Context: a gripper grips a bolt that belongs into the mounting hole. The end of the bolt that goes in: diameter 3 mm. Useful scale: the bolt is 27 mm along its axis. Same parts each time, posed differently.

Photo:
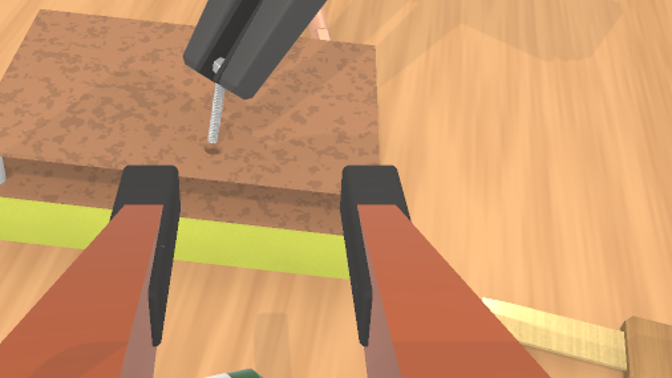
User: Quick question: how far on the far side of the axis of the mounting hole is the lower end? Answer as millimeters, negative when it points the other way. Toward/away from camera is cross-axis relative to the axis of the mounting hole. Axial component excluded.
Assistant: 1.1
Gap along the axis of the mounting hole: 2.1 mm

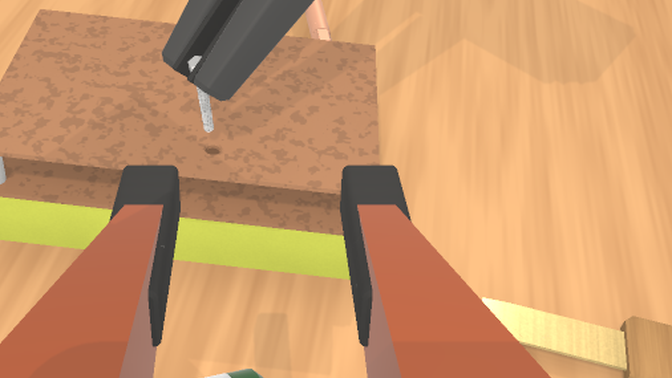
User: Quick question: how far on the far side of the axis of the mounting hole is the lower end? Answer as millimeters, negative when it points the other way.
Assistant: 1.6
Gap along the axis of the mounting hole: 6.2 mm

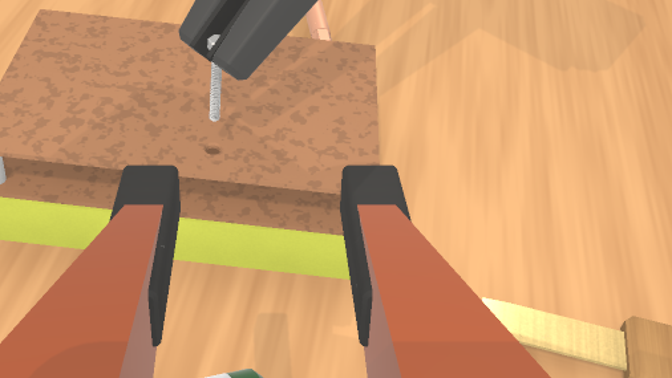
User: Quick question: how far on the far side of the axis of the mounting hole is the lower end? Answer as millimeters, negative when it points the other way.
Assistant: 0.0
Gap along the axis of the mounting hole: 11.5 mm

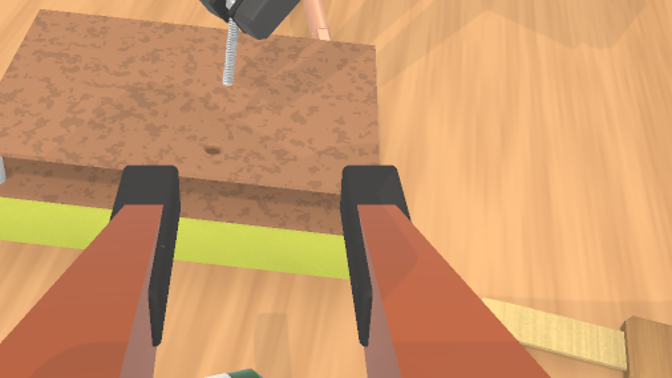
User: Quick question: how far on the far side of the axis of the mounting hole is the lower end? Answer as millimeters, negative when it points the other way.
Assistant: 2.0
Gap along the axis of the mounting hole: 22.8 mm

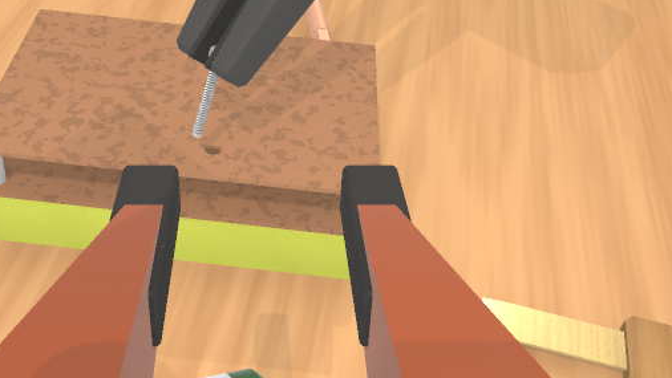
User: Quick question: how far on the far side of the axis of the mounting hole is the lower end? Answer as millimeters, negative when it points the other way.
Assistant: -4.4
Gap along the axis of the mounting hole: 8.8 mm

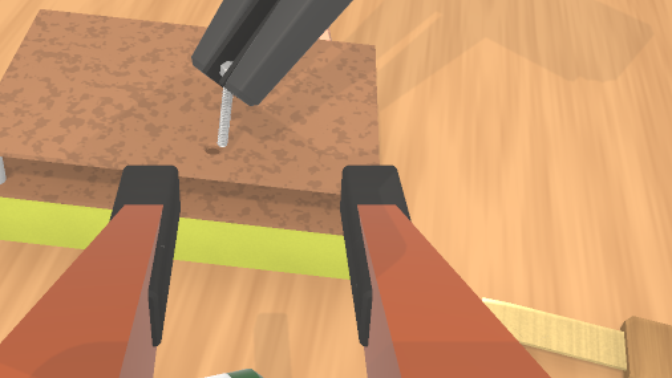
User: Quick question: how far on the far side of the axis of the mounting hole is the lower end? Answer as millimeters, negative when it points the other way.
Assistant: -2.8
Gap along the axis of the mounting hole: 4.3 mm

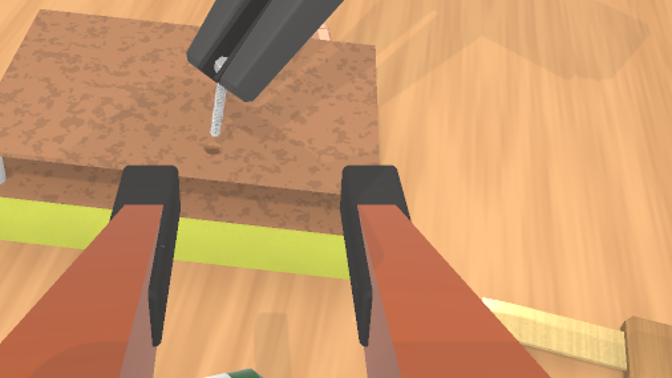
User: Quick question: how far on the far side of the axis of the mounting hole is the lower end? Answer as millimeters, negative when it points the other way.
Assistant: 0.4
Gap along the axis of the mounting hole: 5.5 mm

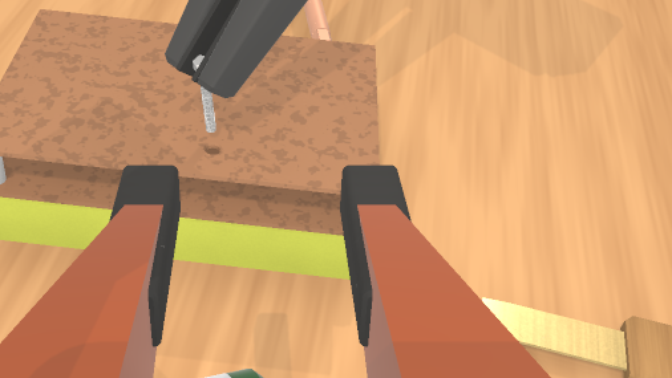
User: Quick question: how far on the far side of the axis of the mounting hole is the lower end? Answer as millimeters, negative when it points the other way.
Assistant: 4.4
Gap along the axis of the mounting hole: 3.5 mm
